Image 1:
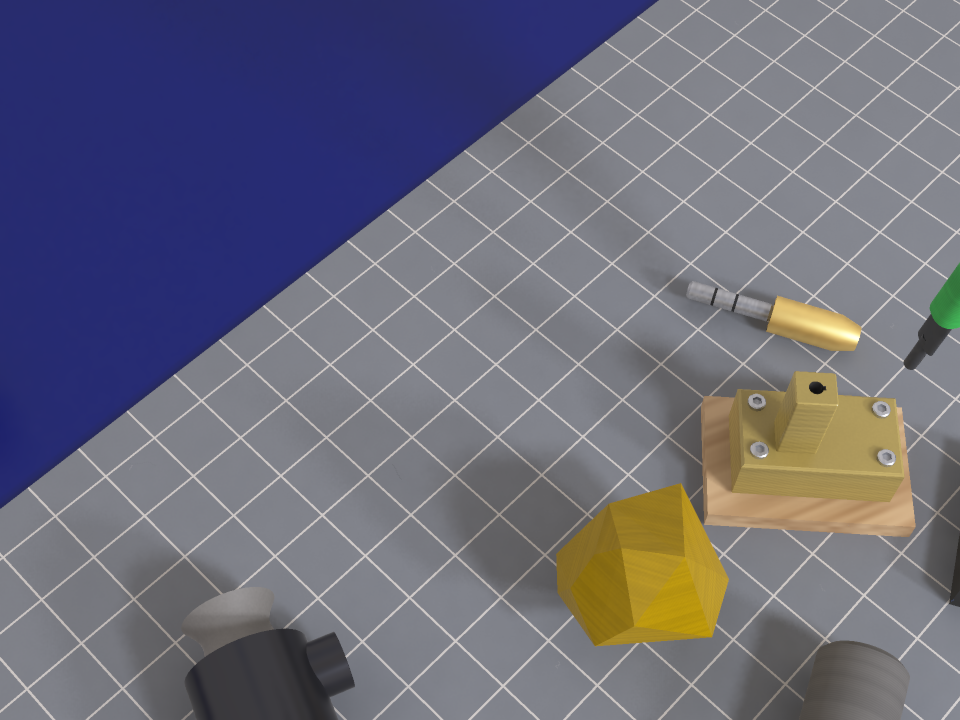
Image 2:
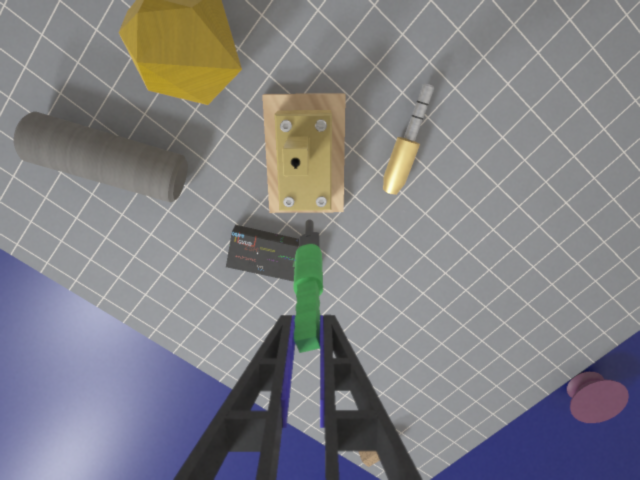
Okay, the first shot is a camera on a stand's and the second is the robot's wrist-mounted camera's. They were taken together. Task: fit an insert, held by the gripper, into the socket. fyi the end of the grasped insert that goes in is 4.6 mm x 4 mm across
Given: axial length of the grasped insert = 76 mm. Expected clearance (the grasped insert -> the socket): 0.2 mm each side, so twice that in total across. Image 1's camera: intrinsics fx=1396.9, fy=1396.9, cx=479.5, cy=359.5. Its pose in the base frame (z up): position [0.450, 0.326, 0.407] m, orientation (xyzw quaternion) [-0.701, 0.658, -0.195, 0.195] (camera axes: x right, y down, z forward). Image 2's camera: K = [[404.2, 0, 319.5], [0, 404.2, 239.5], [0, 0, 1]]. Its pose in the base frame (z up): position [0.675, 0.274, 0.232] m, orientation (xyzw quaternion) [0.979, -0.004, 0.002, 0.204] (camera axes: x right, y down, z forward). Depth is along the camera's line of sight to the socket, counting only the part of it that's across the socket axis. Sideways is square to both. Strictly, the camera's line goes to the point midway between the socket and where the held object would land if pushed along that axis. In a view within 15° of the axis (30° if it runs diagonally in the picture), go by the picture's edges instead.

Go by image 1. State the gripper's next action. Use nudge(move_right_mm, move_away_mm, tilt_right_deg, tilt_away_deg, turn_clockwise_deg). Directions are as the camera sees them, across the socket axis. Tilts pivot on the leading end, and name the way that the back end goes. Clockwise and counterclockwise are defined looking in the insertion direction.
nudge(-21.0, -16.5, -5, -3, 15)

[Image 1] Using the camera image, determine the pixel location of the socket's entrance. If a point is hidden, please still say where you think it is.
(816, 387)

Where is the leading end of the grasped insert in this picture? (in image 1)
(909, 364)

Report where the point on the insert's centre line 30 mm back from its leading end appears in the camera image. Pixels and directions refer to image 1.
(952, 306)

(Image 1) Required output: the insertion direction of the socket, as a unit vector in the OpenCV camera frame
[-0.02, 0.53, 0.85]

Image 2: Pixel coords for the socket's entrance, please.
(295, 162)

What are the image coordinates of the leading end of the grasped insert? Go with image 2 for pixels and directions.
(309, 223)

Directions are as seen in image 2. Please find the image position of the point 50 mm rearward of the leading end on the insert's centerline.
(308, 290)

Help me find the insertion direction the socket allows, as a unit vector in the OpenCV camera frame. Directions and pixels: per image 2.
[-0.01, -0.40, 0.92]

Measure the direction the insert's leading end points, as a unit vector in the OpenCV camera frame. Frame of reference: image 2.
[-0.01, -0.50, 0.87]

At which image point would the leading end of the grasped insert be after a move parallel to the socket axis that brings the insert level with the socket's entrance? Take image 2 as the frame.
(309, 218)

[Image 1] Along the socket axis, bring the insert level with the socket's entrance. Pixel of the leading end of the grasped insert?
(903, 376)
